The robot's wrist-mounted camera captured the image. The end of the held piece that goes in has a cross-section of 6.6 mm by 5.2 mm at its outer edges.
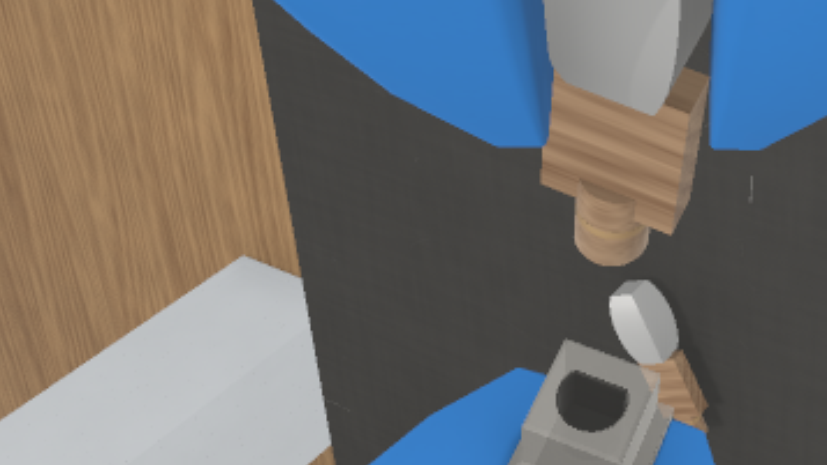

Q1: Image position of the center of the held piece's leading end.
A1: [611, 235]

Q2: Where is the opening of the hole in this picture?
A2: [592, 398]

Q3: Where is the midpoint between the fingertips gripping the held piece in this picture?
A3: [631, 94]

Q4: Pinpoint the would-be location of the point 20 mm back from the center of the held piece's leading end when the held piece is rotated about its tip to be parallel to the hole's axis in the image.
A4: [619, 95]

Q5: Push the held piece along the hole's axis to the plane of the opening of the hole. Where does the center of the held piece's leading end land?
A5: [603, 375]

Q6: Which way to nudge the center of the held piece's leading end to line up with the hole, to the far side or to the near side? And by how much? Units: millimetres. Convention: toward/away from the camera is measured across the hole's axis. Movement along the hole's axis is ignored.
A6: 2.5 mm to the near side

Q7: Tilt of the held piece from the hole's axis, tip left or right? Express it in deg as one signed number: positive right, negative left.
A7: -1

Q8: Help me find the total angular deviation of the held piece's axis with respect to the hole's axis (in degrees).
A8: 1
